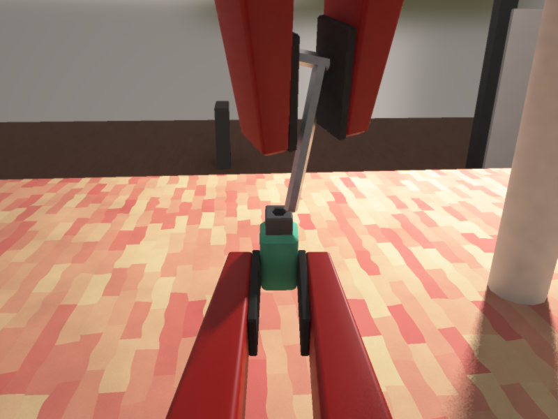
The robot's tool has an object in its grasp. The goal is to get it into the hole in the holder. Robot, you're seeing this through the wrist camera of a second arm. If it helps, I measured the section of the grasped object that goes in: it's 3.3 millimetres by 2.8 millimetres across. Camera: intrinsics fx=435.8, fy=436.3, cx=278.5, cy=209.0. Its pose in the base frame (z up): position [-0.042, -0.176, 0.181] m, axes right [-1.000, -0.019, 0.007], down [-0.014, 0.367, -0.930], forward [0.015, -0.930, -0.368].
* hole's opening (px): (278, 211)
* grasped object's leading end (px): (290, 210)
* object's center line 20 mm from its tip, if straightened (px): (292, 133)
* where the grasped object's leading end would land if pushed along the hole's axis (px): (290, 217)

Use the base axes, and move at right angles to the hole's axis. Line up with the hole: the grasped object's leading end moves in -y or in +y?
-y

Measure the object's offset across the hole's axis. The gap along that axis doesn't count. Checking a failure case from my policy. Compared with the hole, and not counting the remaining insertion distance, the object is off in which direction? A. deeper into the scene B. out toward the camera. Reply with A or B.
B

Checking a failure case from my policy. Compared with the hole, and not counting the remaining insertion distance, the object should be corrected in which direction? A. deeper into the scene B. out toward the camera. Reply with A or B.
A

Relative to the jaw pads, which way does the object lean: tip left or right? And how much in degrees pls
17° left

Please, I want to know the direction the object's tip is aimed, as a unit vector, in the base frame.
[0.18, 0.04, -0.98]

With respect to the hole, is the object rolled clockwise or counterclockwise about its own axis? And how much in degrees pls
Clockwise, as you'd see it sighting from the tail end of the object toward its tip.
Can't tell exactly from this view: somewhere between 4° clockwise and 26° counterclockwise. A closer look or another angle would help.

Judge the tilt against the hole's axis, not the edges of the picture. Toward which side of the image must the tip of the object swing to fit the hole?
Right

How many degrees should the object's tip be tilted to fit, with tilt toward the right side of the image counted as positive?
10°

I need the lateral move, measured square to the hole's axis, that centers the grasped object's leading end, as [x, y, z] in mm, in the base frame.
[2.8, -2.5, 0.6]

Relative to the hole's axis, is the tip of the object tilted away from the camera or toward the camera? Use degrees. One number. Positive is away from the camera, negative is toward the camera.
-16
